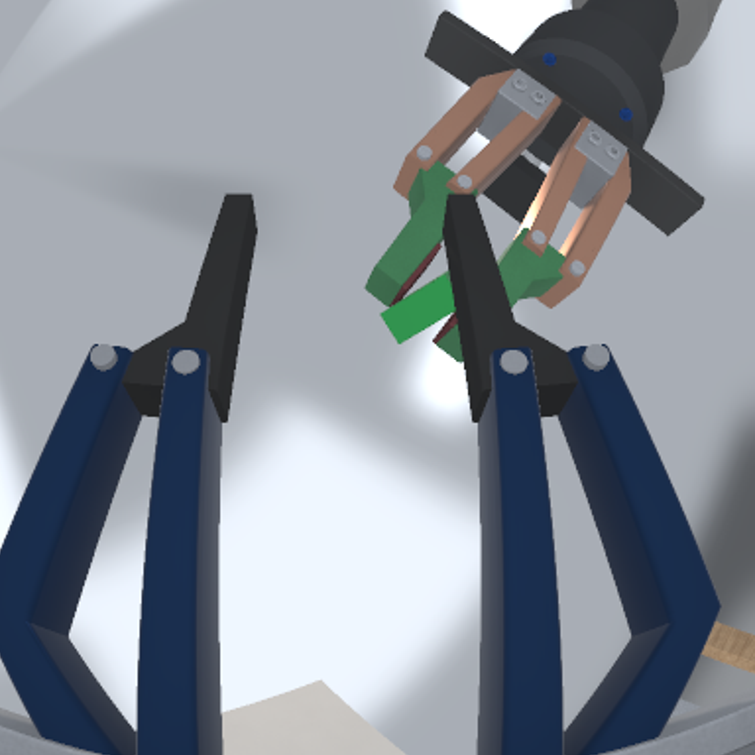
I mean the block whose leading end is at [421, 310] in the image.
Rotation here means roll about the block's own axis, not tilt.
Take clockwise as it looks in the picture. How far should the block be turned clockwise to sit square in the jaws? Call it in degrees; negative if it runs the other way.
-20
